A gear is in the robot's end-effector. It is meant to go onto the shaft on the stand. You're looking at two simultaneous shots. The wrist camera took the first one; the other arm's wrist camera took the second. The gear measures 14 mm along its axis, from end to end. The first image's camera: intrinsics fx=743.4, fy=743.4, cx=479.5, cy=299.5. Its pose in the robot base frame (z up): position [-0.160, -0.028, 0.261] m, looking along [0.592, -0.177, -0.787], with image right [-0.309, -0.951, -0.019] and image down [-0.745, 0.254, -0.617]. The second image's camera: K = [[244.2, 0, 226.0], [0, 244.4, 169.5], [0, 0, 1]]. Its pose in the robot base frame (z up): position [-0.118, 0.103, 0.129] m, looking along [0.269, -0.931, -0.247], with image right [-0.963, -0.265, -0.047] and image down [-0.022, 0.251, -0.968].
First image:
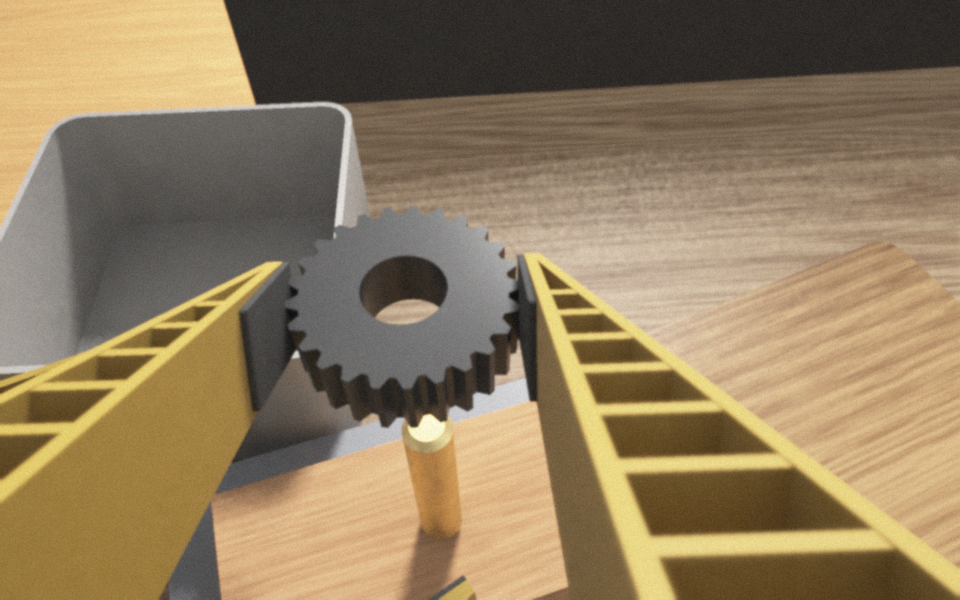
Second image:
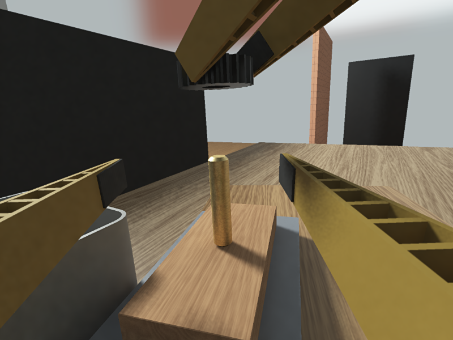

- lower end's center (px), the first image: (410, 331)
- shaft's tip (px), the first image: (426, 425)
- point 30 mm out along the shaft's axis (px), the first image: (415, 356)
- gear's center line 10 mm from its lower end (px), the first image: (405, 300)
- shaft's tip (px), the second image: (218, 156)
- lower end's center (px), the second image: (216, 86)
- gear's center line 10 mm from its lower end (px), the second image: (215, 68)
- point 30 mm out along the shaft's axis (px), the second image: (215, 106)
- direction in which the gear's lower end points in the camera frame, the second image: [0.05, 0.97, 0.24]
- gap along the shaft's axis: 41.0 mm
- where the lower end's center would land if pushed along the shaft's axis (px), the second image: (220, 156)
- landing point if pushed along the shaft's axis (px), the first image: (425, 430)
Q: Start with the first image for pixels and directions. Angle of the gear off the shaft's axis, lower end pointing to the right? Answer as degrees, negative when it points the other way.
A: 0
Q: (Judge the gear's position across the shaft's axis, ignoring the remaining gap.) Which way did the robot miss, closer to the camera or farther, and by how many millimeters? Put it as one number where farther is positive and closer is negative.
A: -1.5 mm
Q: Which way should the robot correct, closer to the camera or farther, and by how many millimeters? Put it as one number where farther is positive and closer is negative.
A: +1.5 mm
